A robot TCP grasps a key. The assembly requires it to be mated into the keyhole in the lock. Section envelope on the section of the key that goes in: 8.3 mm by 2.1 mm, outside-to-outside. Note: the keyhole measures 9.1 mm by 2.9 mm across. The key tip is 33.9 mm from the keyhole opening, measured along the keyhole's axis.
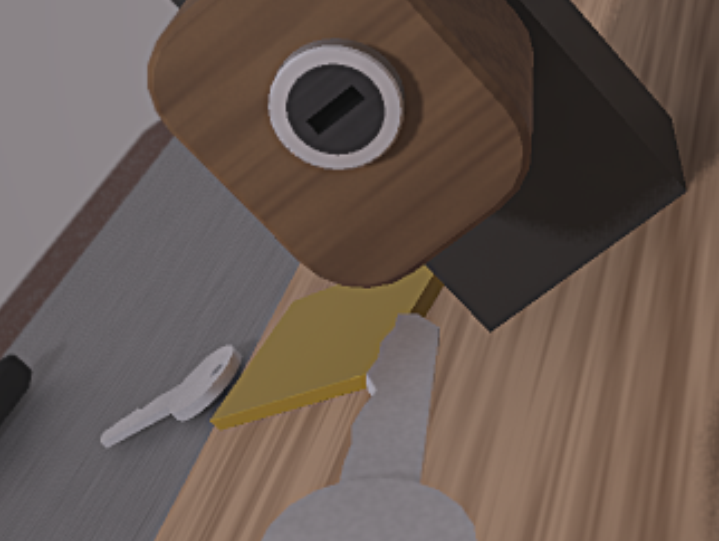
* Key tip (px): [408, 321]
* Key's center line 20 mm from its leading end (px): [391, 419]
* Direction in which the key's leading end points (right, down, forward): [0.00, -0.33, 0.94]
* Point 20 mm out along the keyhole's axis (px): [314, 171]
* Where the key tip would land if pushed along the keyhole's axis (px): [428, 196]
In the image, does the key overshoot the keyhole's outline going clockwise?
Yes.
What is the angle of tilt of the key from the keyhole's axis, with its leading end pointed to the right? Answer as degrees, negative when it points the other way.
0
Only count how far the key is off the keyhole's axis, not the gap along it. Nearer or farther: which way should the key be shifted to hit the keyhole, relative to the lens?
Nearer
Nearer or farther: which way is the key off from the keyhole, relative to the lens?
Farther
